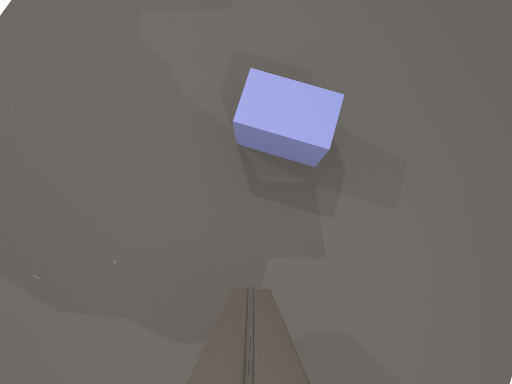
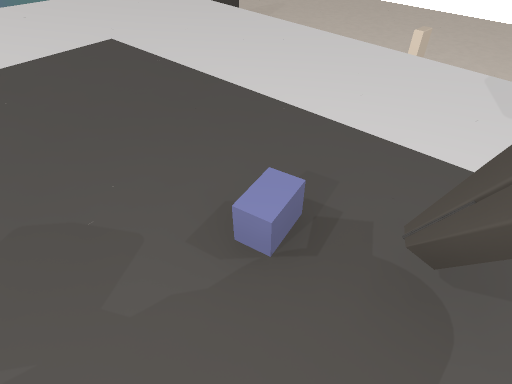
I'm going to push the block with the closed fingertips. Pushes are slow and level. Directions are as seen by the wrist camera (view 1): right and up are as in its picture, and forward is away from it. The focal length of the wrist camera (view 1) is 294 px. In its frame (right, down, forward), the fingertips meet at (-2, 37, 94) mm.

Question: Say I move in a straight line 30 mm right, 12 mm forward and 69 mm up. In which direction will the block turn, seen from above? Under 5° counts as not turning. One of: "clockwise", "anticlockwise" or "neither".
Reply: anticlockwise
